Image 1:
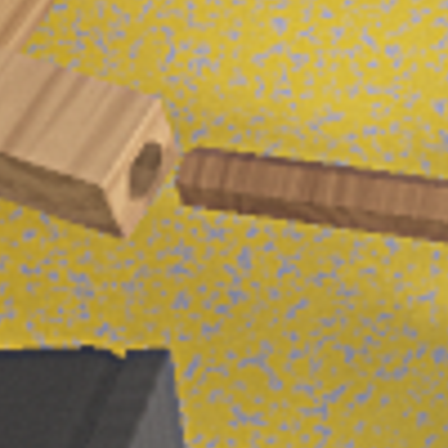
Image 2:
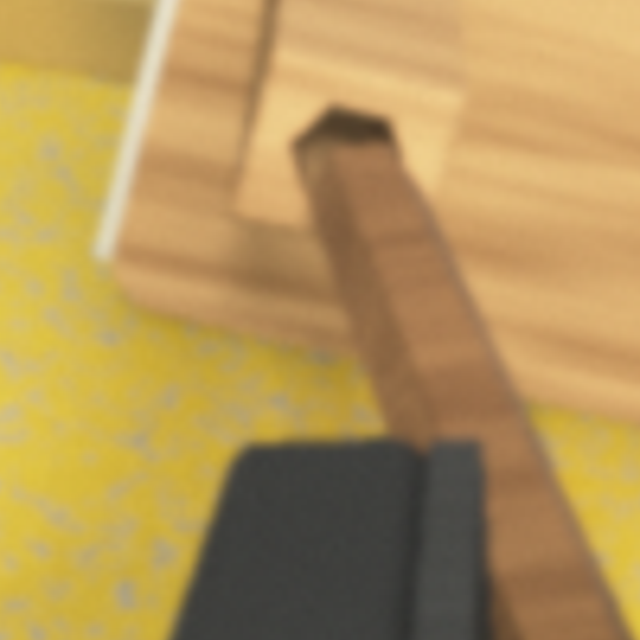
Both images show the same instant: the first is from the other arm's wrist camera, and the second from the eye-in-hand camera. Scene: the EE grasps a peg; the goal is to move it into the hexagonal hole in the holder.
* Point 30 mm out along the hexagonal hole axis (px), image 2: (337, 363)
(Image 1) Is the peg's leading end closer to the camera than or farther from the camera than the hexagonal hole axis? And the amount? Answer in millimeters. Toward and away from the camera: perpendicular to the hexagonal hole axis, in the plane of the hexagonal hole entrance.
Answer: 0 mm
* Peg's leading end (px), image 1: (189, 175)
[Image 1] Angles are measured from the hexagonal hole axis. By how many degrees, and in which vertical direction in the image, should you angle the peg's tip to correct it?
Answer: 9.3° up
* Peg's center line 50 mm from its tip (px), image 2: (508, 547)
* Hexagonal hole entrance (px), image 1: (144, 170)
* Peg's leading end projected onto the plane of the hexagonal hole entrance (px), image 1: (148, 162)
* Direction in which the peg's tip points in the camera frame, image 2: [-0.22, -0.27, 0.94]
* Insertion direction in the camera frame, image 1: [-0.93, -0.26, 0.25]
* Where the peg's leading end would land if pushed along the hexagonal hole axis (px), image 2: (364, 158)
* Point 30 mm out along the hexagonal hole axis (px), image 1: (362, 242)
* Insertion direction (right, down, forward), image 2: [-0.07, -0.33, 0.94]
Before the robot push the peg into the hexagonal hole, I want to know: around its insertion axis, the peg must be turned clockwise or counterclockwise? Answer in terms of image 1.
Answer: Clockwise
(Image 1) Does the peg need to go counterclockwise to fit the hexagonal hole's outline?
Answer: No
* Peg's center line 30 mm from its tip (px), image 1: (417, 207)
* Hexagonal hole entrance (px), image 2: (347, 158)
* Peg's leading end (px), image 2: (363, 192)
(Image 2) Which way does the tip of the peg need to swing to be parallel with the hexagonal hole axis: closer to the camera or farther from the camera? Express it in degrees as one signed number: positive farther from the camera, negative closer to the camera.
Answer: -4.2
